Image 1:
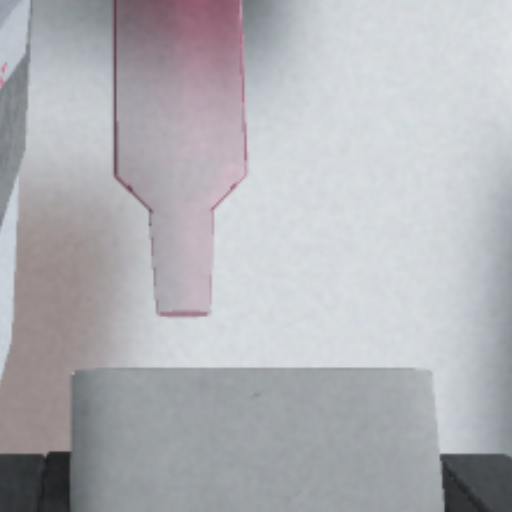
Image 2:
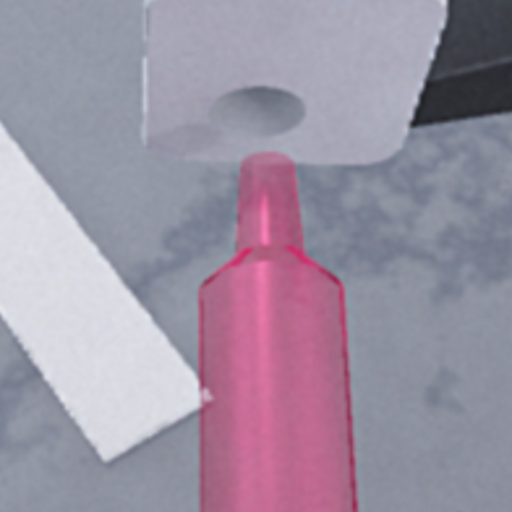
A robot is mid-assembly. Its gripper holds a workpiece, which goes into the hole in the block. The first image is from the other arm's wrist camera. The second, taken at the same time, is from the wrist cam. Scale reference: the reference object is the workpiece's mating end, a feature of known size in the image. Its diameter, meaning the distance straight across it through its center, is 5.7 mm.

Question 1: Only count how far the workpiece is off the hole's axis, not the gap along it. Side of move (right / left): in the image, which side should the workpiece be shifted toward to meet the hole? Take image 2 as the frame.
Left
